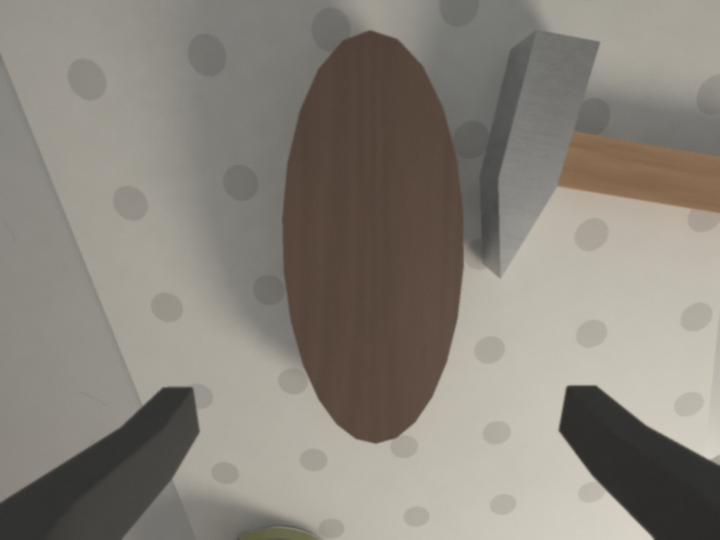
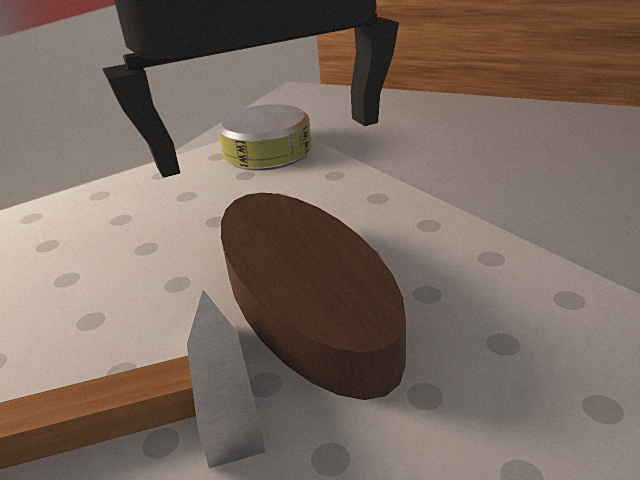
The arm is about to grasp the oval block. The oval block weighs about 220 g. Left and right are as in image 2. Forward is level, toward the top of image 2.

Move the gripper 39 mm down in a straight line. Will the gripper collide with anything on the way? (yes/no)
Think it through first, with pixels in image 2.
Path of the gripper's tip: (272, 143) to (280, 203)
Height above the table: 93 mm to 54 mm
Nothing is in the way.
Answer: no
